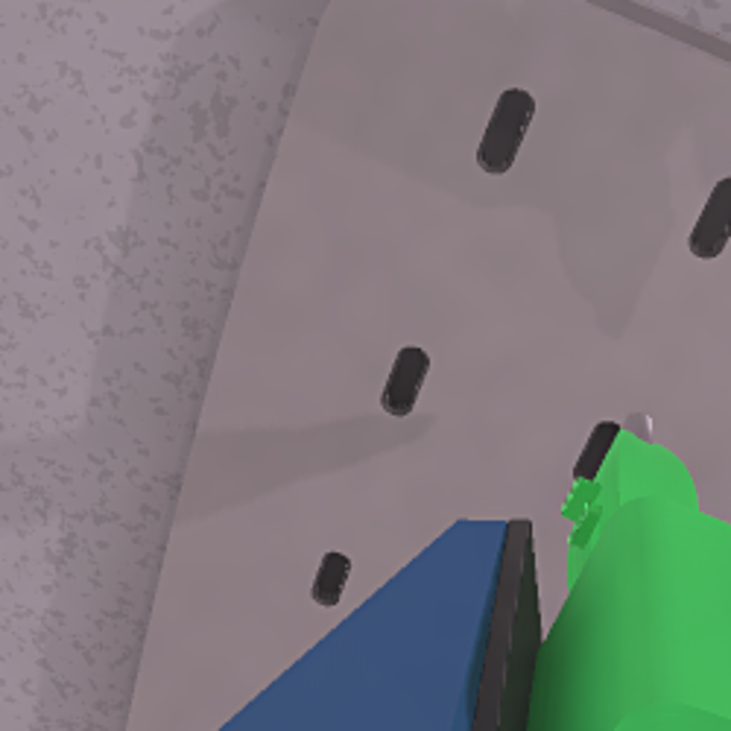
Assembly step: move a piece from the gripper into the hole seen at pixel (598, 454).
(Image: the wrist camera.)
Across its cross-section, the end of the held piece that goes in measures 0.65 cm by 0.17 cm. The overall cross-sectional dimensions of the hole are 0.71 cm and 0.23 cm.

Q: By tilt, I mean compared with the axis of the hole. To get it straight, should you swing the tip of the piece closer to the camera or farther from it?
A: closer

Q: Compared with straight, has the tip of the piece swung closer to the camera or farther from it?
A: farther

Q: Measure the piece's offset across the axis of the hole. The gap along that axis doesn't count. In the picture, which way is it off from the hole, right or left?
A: right

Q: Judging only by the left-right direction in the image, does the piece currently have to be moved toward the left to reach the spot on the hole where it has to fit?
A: Yes

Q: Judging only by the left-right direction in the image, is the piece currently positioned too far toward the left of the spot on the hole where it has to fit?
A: No

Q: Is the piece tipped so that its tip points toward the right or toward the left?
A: Its tip points toward the left.

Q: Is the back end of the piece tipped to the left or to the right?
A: right

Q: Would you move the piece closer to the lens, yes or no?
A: No

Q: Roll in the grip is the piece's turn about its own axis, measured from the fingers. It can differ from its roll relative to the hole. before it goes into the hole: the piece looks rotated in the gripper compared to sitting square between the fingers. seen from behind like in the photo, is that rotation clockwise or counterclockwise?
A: clockwise

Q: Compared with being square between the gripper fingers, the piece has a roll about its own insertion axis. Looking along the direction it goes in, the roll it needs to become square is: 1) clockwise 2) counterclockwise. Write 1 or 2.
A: 2
